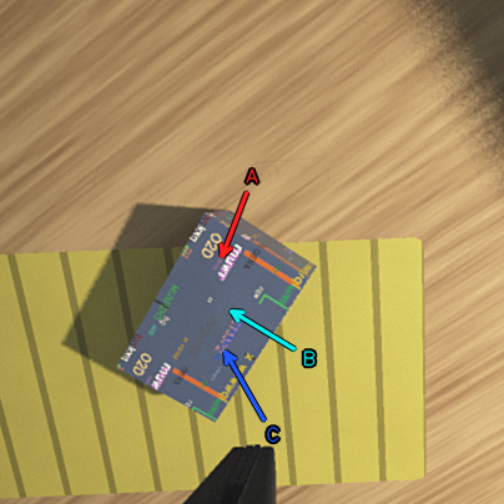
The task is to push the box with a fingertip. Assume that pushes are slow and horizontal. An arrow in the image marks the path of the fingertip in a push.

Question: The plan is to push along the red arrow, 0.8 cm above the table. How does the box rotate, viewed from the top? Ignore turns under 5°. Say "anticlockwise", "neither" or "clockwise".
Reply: anticlockwise
